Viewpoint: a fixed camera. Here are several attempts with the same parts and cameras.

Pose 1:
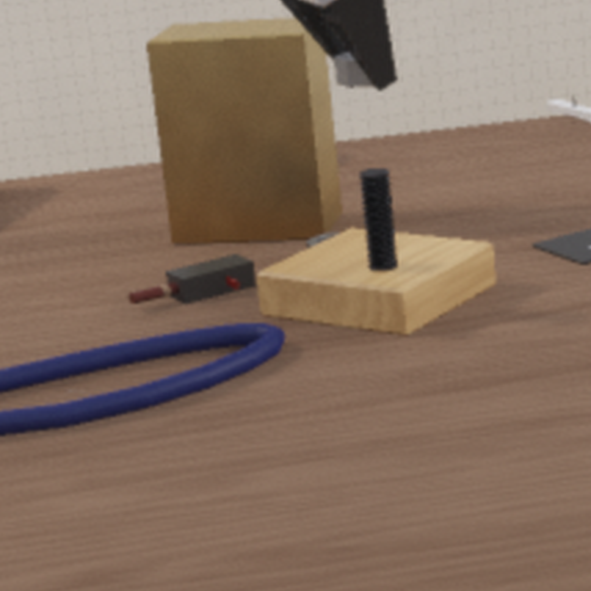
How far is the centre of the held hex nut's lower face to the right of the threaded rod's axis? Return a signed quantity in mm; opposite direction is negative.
0.0

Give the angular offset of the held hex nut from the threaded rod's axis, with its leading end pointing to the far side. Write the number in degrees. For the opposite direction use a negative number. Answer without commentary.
0

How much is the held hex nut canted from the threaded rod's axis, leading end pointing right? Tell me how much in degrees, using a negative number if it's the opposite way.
0

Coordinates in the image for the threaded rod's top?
(374, 171)

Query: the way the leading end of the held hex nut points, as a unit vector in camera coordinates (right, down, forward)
[0.08, 0.94, 0.32]

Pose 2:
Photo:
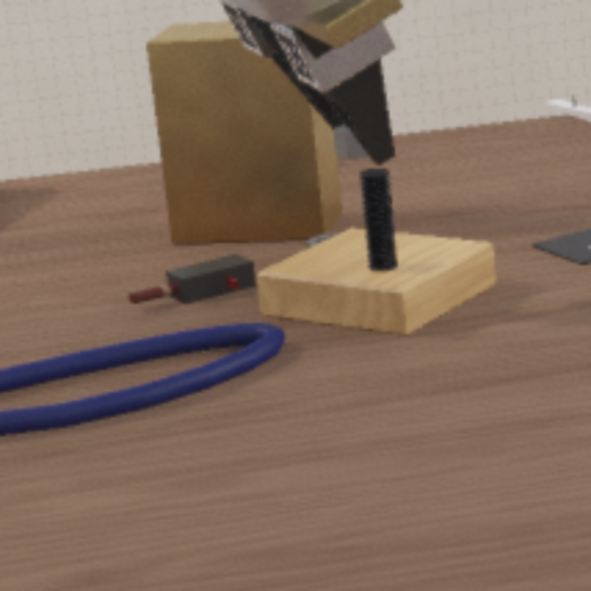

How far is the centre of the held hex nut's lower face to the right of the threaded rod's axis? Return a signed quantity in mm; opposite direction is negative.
-2.0

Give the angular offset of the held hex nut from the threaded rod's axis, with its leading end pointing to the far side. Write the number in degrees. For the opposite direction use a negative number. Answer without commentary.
0

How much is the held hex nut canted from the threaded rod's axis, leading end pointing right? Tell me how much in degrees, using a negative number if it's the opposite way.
0

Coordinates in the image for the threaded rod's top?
(374, 171)

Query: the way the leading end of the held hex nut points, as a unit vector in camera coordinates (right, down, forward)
[0.08, 0.94, 0.32]

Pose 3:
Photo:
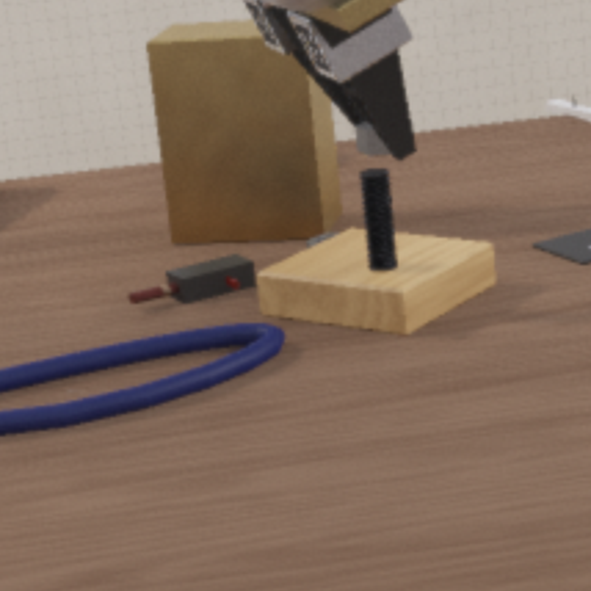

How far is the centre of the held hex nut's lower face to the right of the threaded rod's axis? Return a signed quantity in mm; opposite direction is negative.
3.5

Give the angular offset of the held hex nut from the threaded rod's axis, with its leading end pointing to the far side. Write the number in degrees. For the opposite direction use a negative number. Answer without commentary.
-2

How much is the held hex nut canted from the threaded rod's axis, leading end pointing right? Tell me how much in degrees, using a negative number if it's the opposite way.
0

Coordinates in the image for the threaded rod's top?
(374, 171)

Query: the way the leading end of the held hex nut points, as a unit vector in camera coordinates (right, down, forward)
[0.08, 0.96, 0.29]

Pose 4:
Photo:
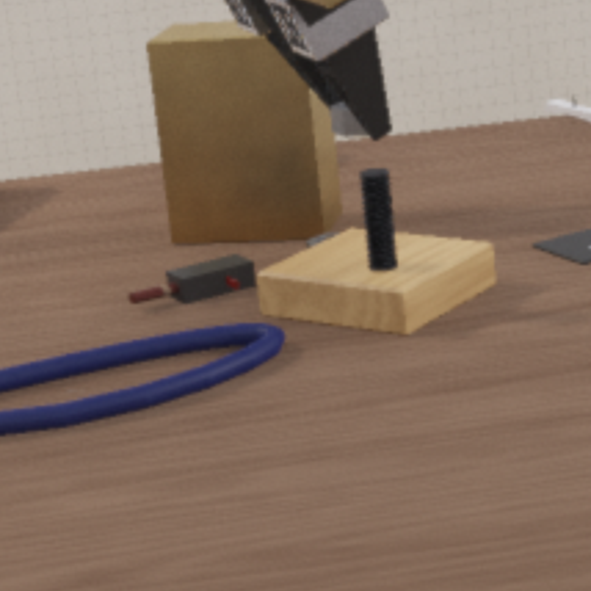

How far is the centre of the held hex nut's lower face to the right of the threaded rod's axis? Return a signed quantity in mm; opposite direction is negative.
-2.3

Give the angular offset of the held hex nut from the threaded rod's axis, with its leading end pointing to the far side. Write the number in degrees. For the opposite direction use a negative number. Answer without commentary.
0

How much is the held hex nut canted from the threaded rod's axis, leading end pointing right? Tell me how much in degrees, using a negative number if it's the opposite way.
0

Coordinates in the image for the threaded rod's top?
(374, 171)

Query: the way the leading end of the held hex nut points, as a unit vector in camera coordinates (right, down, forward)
[0.08, 0.94, 0.32]

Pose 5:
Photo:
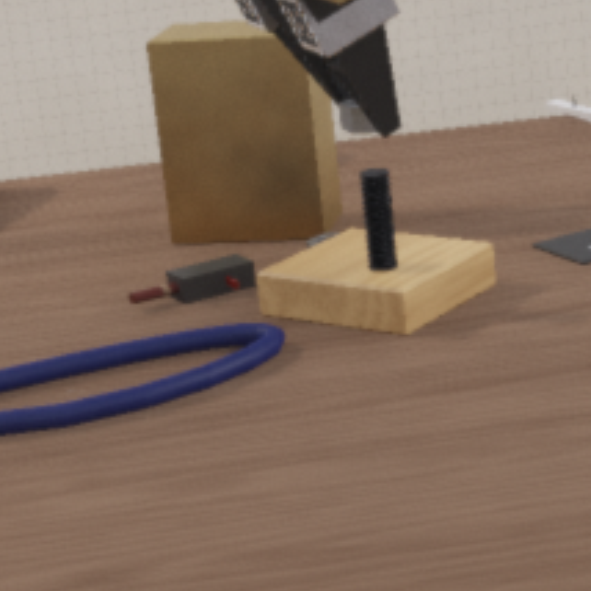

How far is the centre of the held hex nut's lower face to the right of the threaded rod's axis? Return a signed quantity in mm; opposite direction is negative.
0.0

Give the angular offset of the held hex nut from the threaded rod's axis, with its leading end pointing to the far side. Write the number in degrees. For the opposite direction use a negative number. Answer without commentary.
0

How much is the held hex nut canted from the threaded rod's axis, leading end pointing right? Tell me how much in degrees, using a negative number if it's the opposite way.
0

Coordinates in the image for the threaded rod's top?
(374, 171)

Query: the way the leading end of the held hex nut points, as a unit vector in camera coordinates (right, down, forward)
[0.08, 0.94, 0.33]

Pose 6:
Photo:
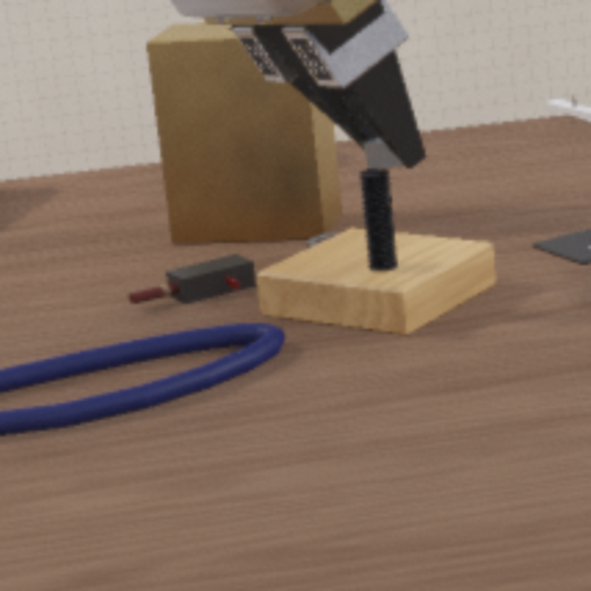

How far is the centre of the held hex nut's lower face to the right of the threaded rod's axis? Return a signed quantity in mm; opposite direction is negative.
5.9

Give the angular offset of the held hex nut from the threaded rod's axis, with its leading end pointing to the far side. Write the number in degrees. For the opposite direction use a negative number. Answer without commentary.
-6

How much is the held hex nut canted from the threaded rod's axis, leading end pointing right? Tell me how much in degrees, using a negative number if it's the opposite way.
7

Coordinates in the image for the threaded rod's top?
(374, 171)

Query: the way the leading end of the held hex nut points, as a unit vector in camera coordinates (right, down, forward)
[0.20, 0.95, 0.23]

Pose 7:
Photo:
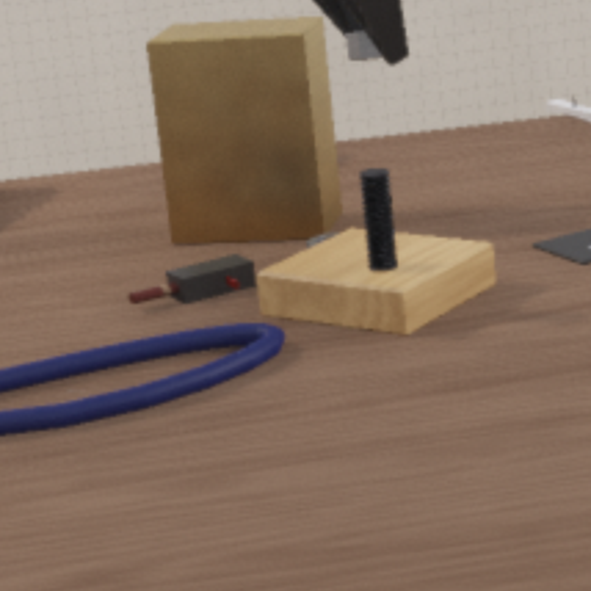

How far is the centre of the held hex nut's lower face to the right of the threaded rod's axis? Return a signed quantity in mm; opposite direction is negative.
3.7

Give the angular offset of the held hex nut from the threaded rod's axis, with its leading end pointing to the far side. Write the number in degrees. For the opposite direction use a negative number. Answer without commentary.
-8

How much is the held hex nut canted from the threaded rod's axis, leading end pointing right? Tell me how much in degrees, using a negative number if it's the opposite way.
2

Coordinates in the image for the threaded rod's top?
(374, 171)

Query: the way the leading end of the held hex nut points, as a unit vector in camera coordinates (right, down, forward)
[0.12, 0.98, 0.18]

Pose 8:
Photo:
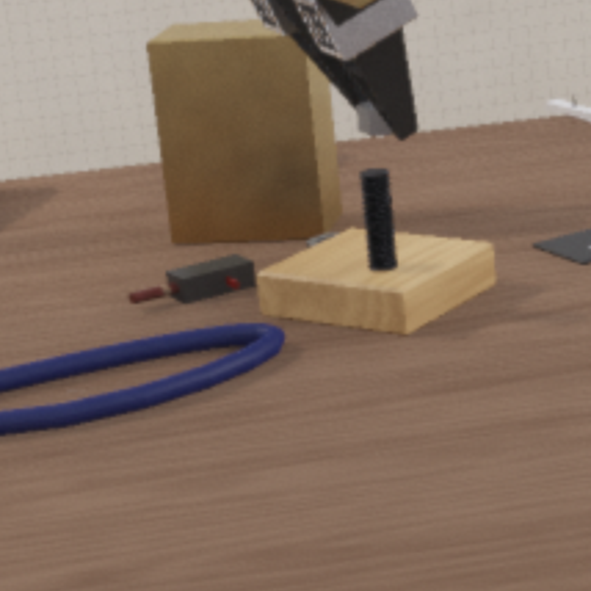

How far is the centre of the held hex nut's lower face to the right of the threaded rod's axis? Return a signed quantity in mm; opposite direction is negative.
4.2

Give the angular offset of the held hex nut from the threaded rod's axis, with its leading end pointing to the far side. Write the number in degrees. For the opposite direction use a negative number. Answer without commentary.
-1

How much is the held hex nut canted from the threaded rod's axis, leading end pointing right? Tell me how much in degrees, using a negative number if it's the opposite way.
-2

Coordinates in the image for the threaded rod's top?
(374, 171)

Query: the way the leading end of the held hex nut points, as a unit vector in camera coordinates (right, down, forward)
[0.04, 0.95, 0.30]
